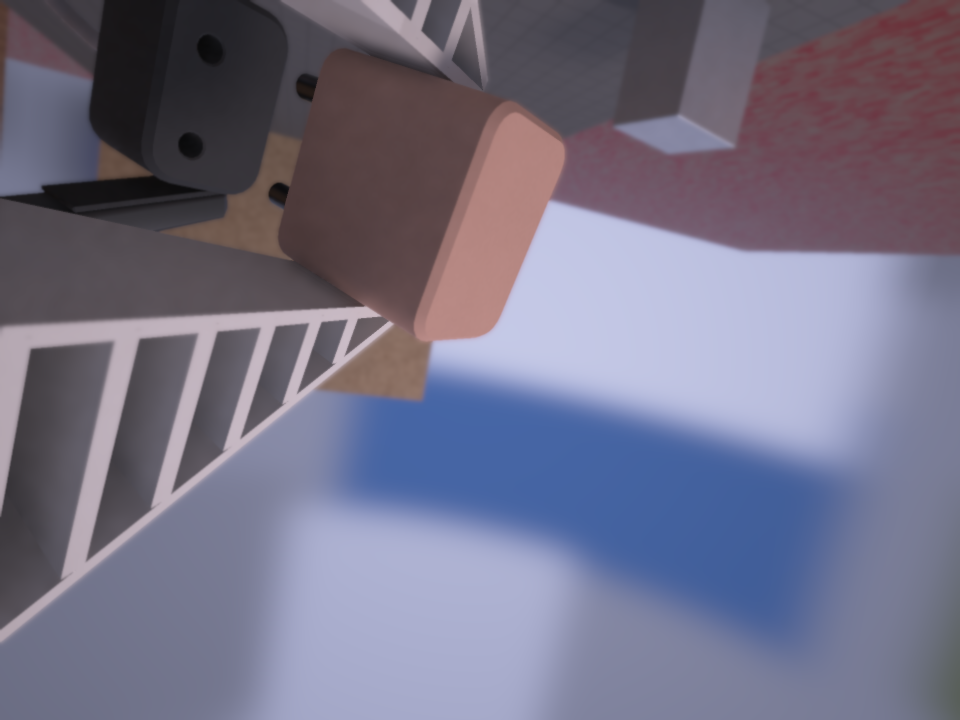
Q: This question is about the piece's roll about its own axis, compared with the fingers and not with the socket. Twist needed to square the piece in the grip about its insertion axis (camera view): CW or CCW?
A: CW
